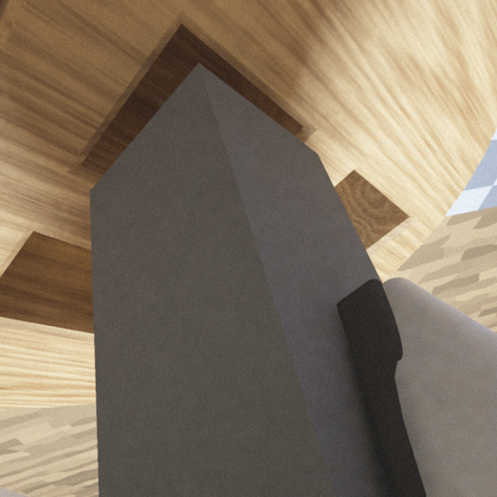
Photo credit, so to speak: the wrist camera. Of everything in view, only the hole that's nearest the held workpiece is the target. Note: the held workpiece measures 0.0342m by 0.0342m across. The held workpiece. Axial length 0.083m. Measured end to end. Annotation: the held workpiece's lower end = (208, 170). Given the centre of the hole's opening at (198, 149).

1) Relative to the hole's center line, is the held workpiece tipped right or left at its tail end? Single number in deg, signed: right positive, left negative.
-3
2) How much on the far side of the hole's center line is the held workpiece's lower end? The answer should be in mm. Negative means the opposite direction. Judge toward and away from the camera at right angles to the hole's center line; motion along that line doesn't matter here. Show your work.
Tip at (208, 170), hole at (198, 149)
Gap along the axis ≈ 6.3 mm
Pushed straight in, it lands at (202, 153)
Its miss has a component of 4.4 px to the far side
Scale that way ≈ 3.81 px/mm
Offset = 4.4 / 3.81 = 1.2 mm
=> 1.2
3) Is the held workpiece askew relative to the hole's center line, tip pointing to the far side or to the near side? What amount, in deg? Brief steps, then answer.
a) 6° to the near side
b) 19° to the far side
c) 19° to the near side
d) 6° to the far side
If it were straight, the held workpiece would be seen about 39° from end-on
It's seen about 45° from end-on
Its tail end leans 45 - 39 = 6° to the far side, so its tip points to the near side
=> a
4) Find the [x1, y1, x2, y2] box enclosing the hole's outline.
[80, 27, 306, 228]
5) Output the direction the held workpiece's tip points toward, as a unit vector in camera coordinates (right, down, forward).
[-0.24, -0.80, 0.55]
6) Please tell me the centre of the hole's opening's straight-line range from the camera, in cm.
8.9 cm
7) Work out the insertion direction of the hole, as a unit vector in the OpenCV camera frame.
[-0.26, -0.72, 0.64]
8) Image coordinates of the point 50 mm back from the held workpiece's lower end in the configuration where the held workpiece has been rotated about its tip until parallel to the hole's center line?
(286, 405)
